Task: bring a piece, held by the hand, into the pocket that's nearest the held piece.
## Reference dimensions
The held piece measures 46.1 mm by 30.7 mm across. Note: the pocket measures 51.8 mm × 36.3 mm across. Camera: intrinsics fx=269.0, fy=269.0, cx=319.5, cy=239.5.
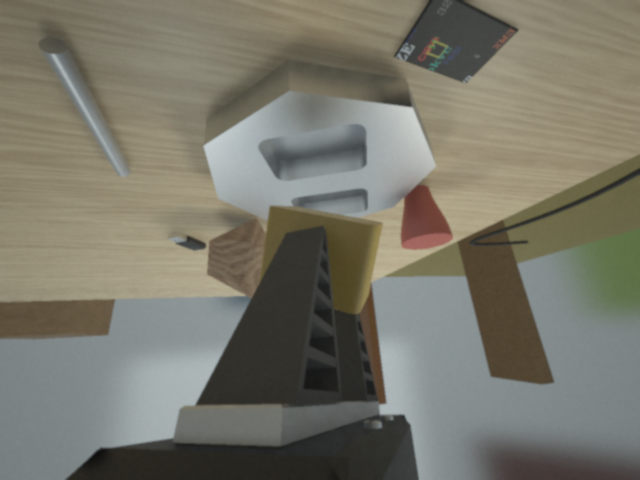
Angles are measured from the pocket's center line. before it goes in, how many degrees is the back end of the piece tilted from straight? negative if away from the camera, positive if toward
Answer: -29°

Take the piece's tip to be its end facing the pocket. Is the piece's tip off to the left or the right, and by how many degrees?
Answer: The right, 14°

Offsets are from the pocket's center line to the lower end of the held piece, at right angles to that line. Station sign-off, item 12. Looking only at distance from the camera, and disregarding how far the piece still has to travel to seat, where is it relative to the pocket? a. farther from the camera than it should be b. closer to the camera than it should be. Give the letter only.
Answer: b

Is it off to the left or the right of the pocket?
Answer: right
